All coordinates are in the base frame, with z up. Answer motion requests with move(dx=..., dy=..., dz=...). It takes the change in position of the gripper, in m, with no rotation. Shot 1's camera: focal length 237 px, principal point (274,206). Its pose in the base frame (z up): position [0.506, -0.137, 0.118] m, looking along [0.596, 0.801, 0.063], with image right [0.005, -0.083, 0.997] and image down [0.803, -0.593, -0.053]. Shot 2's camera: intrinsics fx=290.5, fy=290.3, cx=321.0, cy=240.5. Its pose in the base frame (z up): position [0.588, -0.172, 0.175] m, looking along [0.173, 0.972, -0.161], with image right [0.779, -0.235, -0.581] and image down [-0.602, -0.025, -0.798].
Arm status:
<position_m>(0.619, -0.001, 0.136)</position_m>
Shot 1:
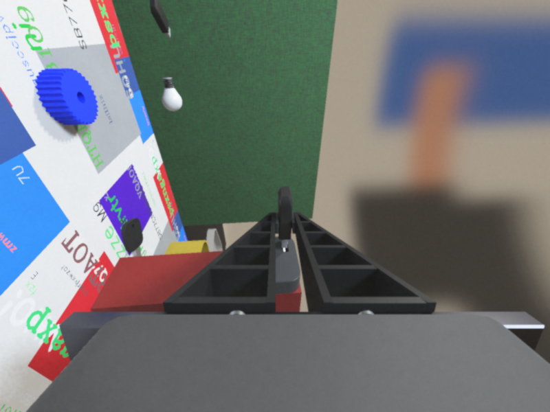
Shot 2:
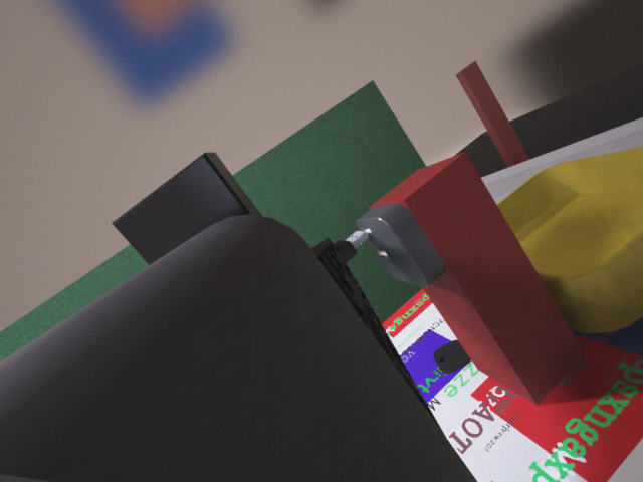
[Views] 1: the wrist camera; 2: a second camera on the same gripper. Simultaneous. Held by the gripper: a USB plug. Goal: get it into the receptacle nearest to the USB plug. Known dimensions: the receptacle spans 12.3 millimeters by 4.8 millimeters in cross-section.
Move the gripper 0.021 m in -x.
move(dx=-0.021, dy=0.000, dz=0.000)
